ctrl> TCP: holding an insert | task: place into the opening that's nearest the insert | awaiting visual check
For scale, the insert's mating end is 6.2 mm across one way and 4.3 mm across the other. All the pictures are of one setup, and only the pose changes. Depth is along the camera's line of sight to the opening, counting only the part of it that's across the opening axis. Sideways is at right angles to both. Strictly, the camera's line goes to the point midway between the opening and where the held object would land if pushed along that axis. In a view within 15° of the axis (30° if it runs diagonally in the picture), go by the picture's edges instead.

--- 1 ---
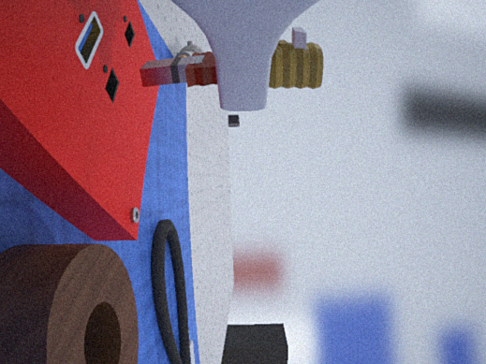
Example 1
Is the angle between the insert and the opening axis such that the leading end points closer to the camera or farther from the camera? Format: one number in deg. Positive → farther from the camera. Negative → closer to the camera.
0
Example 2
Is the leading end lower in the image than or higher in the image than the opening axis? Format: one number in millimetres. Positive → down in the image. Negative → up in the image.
-1.6
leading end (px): (144, 73)

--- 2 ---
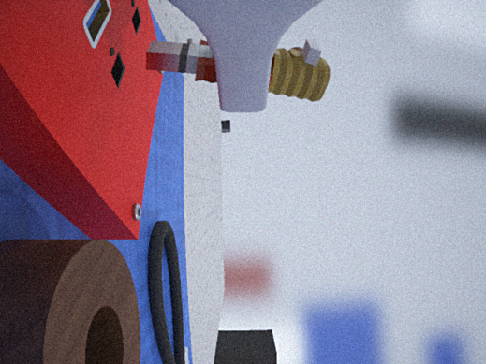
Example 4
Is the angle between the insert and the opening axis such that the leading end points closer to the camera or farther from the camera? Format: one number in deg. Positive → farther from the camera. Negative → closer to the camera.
-7
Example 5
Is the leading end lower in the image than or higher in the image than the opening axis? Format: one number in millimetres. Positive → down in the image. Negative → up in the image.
-2.6
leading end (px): (148, 55)

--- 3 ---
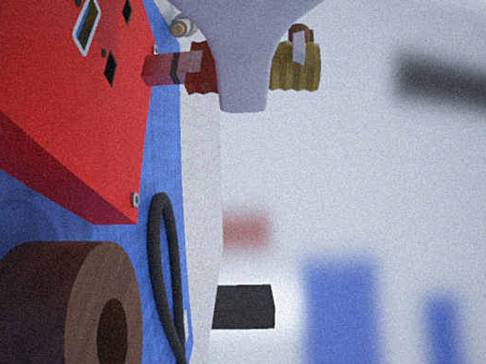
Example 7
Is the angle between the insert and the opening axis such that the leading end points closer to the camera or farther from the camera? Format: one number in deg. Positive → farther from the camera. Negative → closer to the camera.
7
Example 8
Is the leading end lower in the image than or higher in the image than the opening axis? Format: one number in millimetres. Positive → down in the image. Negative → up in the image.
1.6
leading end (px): (145, 71)

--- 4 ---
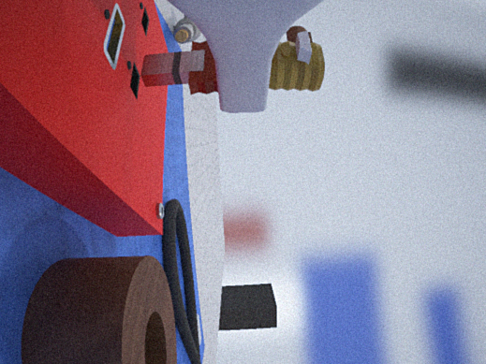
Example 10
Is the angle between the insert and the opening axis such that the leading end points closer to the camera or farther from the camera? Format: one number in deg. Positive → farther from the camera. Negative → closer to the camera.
1
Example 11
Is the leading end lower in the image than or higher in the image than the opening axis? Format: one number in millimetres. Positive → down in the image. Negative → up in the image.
-2.0
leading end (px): (144, 71)
